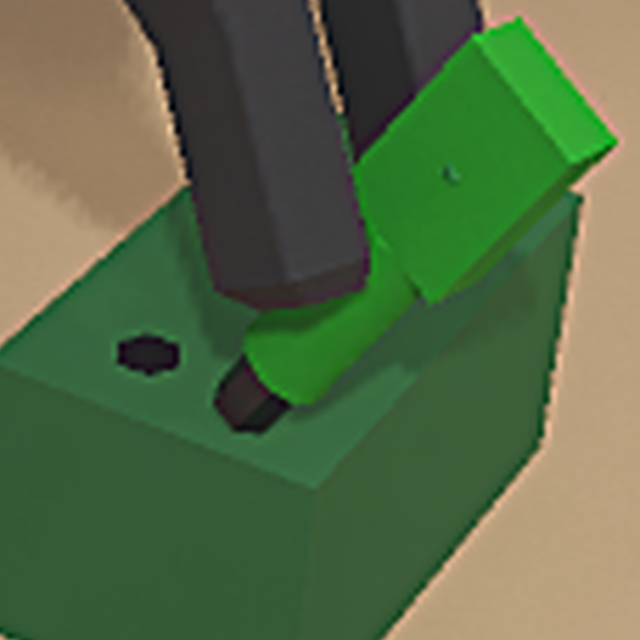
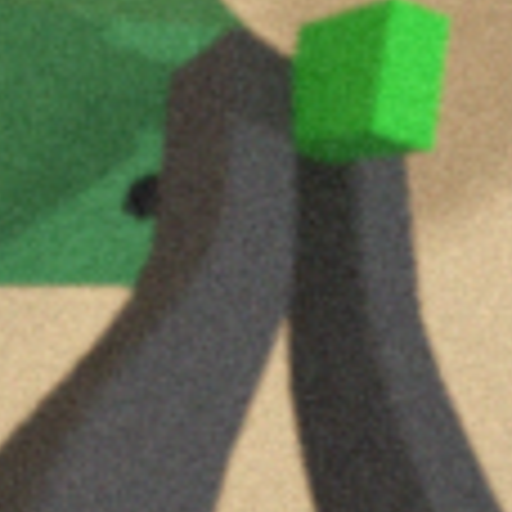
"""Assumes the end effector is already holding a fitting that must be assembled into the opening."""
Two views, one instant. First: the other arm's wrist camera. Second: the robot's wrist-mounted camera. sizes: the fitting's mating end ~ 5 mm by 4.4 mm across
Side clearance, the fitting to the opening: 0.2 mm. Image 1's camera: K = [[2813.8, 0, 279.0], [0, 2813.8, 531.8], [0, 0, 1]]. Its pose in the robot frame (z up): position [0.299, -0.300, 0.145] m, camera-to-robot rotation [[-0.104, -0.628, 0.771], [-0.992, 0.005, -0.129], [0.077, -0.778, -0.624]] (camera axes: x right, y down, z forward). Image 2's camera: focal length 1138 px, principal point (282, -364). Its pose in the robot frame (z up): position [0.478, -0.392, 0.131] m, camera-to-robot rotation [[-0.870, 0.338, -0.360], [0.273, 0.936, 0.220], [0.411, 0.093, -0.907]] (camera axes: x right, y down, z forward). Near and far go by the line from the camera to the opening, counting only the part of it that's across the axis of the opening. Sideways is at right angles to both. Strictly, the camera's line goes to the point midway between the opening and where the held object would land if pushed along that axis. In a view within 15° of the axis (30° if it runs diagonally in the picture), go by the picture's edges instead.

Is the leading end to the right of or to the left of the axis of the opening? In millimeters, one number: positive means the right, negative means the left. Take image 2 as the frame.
9.4
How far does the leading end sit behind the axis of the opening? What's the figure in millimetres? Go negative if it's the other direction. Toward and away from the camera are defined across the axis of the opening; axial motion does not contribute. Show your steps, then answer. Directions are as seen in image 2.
Image 2: leading end at (208, 113), opening at (146, 196)
Image 1: leading end at (240, 408), opening at (148, 354)
Let g be the gap along the axis, d the offset away from image 2's camera, and s the offset to the right in image 2
s ≈ 9.4 mm
In image 2 it looks -3.0 mm out along the axis: 0.58 g + 0.81 d - 0.05 s = -3.0
In image 1 it looks -3.4 mm out along the axis: 0.82 g - 0.17 d - 0.55 s = -3.4
Solving: g = 1.3 mm, d = -4.1 mm
Final answer: -4.1
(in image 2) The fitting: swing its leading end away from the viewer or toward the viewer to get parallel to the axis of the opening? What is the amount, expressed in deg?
Toward, 23°
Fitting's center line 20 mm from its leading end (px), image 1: (394, 246)
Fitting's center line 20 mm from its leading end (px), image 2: (304, 93)
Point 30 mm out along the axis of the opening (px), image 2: (263, 405)
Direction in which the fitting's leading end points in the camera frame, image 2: [-0.47, 0.41, 0.78]
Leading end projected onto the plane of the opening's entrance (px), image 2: (204, 107)
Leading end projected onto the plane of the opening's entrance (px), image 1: (239, 423)
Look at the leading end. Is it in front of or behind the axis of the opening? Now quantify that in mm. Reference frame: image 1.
In front, 7.7 mm
